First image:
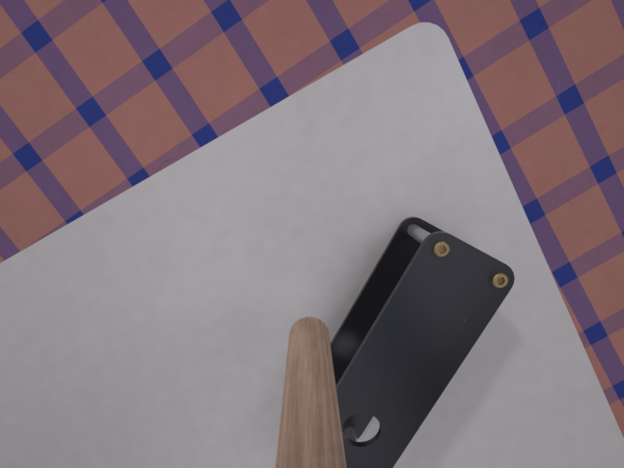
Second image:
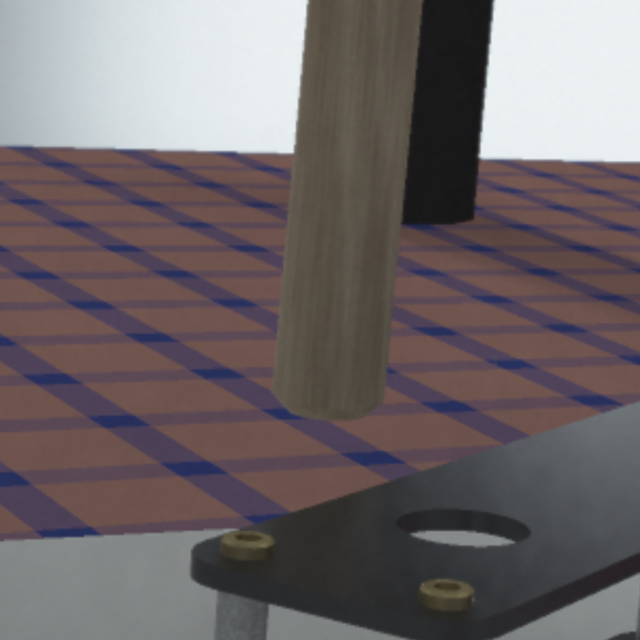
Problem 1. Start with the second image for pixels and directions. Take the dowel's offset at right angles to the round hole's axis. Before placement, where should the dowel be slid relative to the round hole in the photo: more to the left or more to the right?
It should be slid more to the right.

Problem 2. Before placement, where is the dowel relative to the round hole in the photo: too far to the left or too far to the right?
It's too far to the left.

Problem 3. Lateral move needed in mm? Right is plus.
16 mm

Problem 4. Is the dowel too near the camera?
No

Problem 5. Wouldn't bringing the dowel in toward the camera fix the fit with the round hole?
Yes
